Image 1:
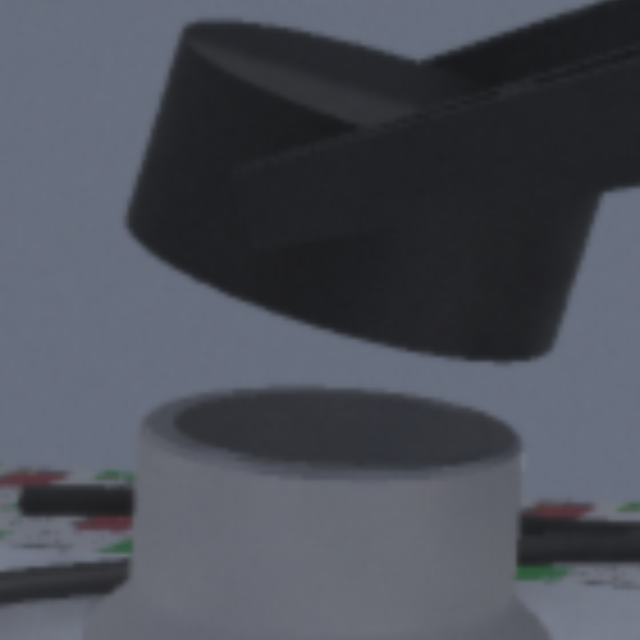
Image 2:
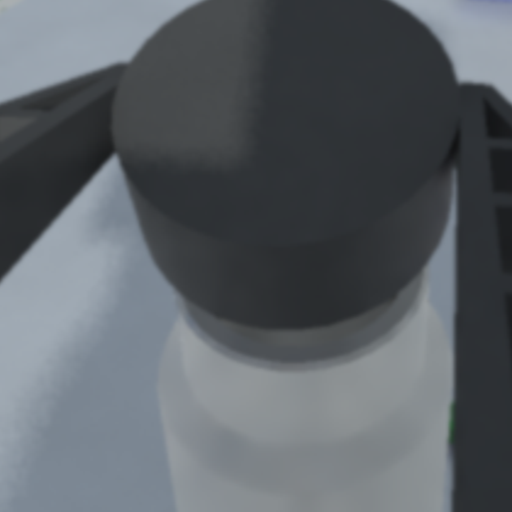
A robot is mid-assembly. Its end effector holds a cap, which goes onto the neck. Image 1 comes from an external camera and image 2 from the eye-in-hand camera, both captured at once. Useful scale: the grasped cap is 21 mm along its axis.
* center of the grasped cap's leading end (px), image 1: (341, 282)
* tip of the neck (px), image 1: (332, 427)
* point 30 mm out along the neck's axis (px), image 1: (349, 148)
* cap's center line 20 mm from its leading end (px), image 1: (396, 103)
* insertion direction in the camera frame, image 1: [-0.08, 0.99, 0.15]
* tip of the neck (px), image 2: (302, 261)
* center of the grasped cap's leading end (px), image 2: (297, 185)
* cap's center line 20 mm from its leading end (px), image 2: (288, 99)
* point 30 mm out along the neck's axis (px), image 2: (296, 109)
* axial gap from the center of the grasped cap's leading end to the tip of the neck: 15.7 mm
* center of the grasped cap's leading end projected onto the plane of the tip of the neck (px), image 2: (300, 261)
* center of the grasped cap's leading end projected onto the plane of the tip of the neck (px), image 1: (332, 428)
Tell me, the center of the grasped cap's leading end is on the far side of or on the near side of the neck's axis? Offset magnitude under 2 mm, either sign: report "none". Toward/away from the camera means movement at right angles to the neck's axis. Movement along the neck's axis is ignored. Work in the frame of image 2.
none
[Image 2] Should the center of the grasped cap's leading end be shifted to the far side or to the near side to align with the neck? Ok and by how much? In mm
0.0 mm
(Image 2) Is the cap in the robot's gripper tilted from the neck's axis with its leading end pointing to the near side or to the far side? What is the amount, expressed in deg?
far side, 13°
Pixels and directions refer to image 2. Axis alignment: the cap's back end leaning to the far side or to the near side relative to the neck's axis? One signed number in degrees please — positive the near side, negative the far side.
13
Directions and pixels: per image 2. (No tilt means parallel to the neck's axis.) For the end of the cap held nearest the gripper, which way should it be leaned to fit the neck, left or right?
right
